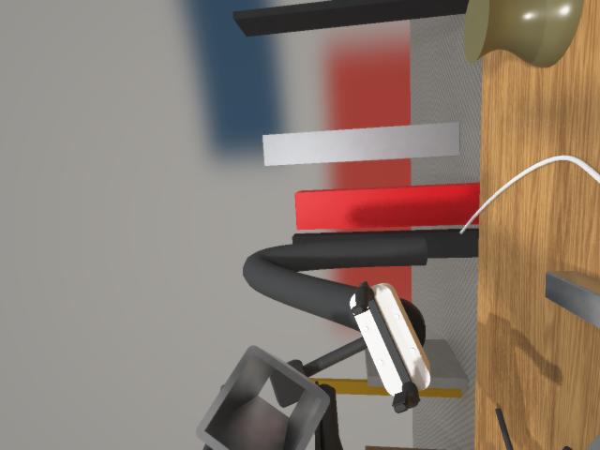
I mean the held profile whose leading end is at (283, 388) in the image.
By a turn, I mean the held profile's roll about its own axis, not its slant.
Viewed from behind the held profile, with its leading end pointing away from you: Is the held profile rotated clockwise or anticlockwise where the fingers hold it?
clockwise

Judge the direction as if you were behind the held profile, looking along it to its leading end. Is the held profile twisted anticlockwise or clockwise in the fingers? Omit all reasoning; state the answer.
clockwise

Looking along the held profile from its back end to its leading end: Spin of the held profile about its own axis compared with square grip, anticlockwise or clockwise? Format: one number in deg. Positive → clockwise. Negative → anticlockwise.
31

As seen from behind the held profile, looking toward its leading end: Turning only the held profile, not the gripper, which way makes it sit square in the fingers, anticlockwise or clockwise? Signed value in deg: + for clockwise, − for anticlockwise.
-31
